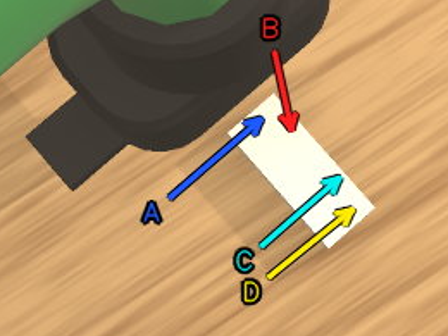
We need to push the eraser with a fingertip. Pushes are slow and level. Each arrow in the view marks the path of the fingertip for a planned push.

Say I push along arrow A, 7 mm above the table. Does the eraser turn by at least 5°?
Yes
